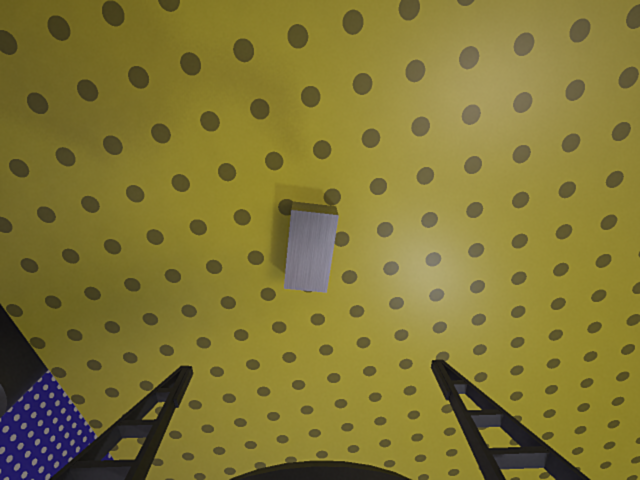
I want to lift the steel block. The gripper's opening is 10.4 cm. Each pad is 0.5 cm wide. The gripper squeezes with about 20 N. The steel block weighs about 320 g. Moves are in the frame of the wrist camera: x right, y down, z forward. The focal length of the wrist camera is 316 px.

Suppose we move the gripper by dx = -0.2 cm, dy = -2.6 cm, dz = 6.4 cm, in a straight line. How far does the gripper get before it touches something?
All the way

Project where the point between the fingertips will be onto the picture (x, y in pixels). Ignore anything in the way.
(312, 285)

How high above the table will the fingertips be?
4.7 cm

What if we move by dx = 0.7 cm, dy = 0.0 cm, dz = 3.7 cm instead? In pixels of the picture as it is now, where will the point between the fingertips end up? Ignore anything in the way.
(326, 339)

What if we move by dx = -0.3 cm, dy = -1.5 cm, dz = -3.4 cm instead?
(300, 362)

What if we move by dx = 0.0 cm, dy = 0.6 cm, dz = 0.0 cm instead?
(314, 380)
